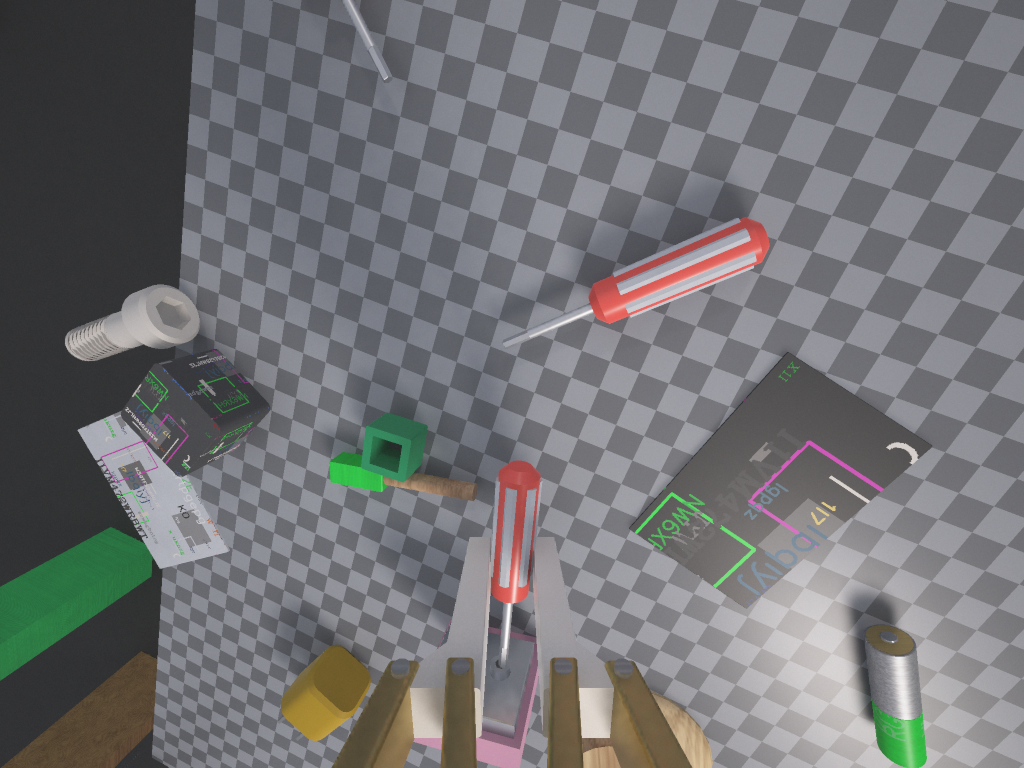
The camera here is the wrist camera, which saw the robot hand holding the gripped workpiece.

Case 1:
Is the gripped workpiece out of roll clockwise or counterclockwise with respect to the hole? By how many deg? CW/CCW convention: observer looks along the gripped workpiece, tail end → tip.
Can't tell exactly from this view: somewhere between 4° counterclockwise and 34° counterclockwise. I'd look again from closer, or from another side.
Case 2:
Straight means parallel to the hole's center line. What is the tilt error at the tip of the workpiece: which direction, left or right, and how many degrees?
Left, 2°
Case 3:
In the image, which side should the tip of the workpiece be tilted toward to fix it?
Right
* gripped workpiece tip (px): x=502, y=664
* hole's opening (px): x=500, y=663
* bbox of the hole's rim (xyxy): [495, 659, 505, 668]
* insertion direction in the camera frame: [-0.04, 0.96, 0.29]
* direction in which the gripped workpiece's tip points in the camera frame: [-0.07, 0.95, 0.30]
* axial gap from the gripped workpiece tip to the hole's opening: 0 mm
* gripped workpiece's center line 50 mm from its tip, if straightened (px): x=506, y=557
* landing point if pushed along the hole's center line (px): x=502, y=665
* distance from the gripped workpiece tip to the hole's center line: 1 mm
